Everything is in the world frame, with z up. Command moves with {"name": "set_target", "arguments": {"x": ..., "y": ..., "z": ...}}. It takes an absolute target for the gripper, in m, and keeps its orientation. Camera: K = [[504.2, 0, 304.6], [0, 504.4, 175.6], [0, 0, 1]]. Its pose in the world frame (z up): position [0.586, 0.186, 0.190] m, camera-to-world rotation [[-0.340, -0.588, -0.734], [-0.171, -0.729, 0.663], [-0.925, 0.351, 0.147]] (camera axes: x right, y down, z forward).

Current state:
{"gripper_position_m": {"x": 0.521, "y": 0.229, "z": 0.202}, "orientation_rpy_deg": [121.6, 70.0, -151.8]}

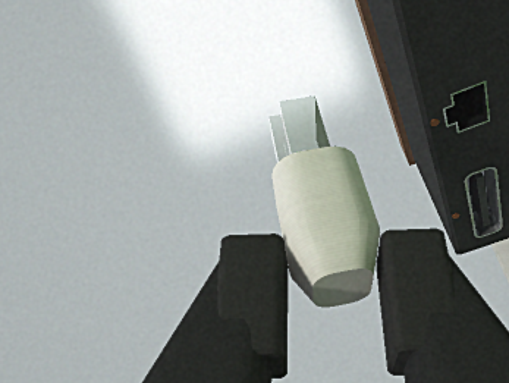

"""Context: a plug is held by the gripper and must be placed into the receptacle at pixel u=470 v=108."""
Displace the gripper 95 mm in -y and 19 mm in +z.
{"name": "set_target", "arguments": {"x": 0.521, "y": 0.134, "z": 0.221}}
